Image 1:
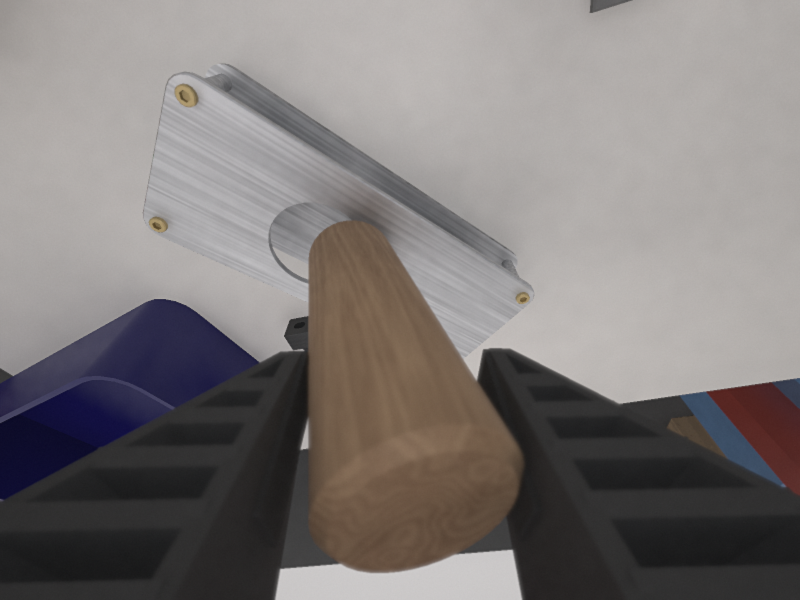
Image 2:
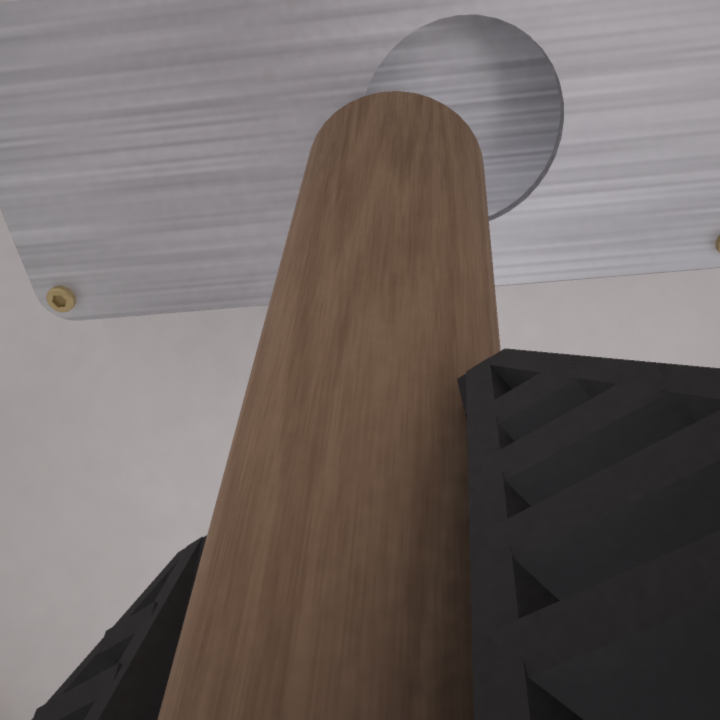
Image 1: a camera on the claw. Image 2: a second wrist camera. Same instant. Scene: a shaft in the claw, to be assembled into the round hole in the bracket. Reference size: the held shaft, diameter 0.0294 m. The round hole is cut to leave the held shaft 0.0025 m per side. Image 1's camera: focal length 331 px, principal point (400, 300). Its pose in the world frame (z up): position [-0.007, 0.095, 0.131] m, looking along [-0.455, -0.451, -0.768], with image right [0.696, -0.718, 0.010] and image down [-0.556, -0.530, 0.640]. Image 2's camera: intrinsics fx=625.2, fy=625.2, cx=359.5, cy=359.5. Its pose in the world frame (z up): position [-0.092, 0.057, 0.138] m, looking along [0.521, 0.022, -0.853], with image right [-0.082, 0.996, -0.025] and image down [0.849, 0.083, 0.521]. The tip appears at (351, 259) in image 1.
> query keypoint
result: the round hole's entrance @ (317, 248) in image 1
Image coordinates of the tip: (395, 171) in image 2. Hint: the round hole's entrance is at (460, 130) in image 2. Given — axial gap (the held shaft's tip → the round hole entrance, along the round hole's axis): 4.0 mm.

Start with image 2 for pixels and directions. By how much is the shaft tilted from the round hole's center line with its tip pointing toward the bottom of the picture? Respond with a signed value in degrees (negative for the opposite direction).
-16
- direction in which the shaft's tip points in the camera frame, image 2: [0.08, -0.74, 0.67]
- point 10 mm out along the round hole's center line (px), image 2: (467, 143)
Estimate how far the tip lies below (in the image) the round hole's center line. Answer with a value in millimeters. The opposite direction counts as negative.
6
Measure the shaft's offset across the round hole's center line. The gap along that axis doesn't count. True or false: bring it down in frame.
False
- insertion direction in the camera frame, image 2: [0.02, -0.52, 0.85]
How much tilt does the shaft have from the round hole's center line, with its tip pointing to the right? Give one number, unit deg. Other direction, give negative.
3
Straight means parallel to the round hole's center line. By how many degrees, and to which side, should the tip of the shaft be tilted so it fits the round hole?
3° to the left
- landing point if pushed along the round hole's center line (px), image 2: (394, 165)
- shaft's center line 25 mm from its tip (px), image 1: (360, 291)
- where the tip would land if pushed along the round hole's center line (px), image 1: (352, 253)
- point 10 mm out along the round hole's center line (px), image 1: (312, 263)
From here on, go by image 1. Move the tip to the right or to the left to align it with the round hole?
left
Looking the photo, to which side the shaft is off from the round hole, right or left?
Right
